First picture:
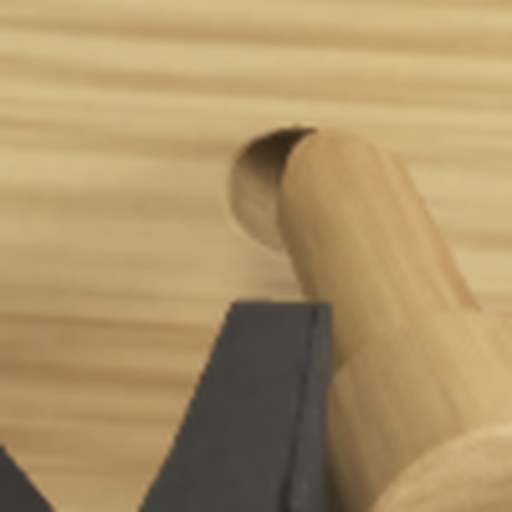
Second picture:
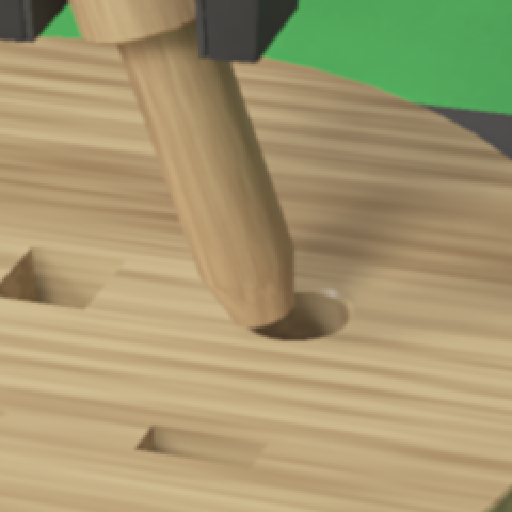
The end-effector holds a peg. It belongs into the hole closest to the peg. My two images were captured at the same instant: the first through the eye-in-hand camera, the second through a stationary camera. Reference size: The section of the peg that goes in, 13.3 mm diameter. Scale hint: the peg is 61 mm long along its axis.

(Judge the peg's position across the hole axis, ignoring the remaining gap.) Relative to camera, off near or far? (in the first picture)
Near
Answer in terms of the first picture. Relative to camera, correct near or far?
Far
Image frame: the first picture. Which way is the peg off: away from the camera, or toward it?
toward
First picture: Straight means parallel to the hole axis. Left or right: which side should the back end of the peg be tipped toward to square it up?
Left
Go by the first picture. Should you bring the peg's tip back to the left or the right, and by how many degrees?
The right, 15°
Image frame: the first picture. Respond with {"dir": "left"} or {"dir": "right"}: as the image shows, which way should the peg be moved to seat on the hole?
{"dir": "left"}
